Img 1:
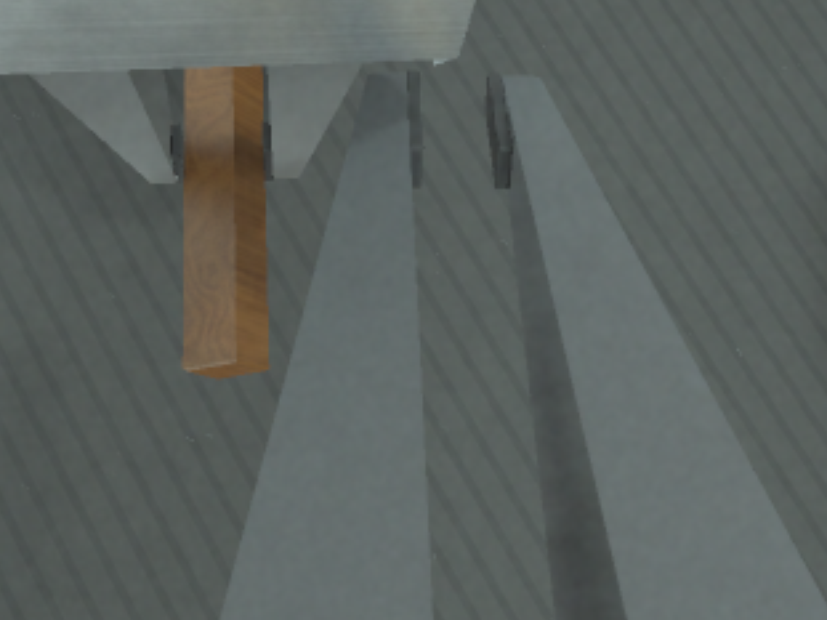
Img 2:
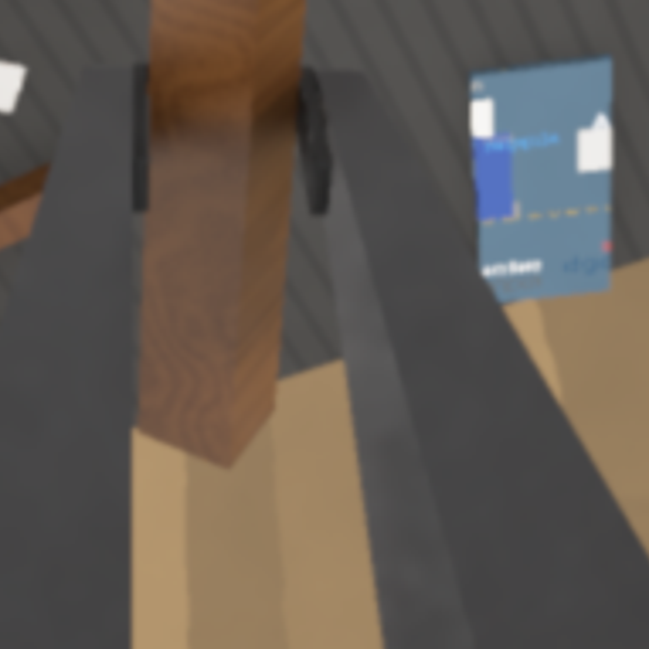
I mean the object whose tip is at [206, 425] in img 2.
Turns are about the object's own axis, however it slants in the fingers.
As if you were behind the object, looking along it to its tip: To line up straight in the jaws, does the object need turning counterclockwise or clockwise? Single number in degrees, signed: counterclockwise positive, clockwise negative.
30
